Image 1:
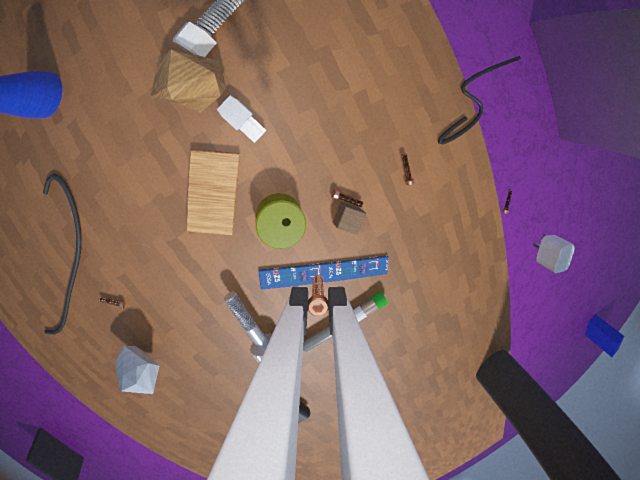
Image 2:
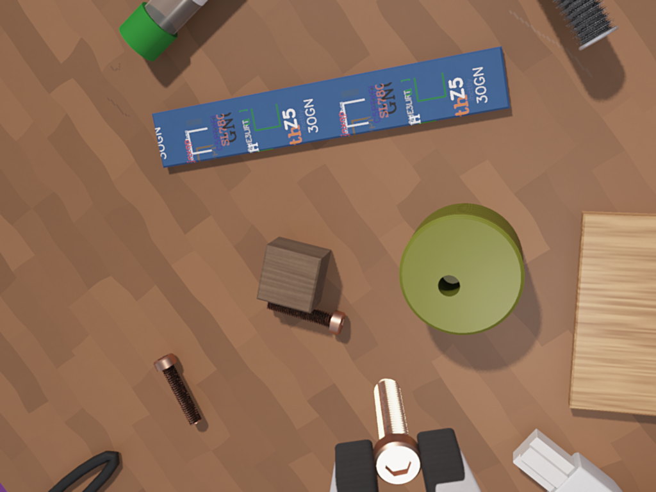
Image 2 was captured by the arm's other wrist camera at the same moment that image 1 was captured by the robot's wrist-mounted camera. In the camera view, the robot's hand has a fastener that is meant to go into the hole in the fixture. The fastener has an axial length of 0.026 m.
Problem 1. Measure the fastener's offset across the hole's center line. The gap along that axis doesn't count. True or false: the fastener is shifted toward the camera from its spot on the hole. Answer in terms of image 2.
False
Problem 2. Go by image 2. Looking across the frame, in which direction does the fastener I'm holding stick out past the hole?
To the left.
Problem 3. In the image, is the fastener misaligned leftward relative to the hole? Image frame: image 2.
Yes
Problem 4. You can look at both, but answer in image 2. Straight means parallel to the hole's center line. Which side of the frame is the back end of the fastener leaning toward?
Right
